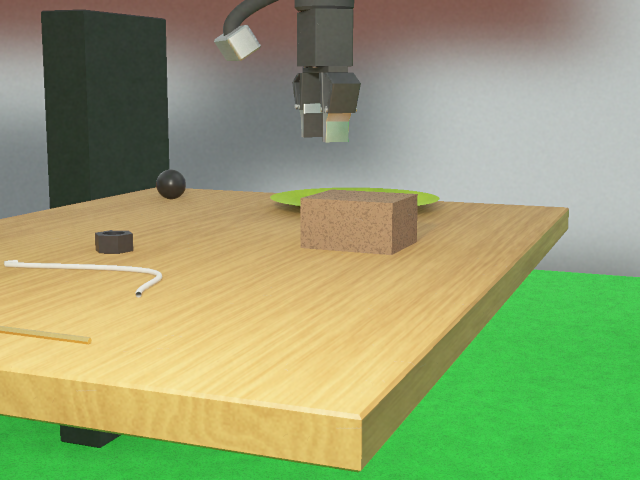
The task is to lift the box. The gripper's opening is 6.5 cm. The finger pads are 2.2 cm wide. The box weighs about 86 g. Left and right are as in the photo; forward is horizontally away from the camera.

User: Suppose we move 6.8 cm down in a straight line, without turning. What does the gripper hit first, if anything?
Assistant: The box
